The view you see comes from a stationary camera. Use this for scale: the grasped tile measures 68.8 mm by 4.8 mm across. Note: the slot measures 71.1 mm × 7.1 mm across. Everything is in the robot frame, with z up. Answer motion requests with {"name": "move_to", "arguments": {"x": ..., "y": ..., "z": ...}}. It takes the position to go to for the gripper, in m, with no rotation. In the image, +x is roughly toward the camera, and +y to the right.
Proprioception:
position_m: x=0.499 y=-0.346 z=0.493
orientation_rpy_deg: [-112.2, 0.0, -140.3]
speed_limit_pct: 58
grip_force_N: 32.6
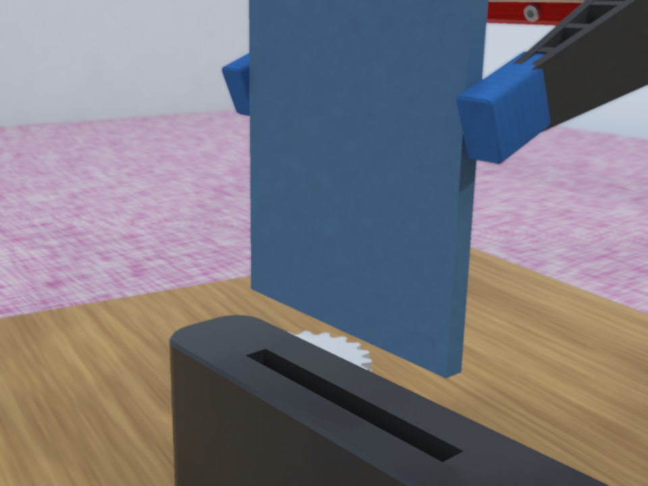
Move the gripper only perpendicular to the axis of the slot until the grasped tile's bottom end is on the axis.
{"name": "move_to", "arguments": {"x": 0.496, "y": -0.346, "z": 0.493}}
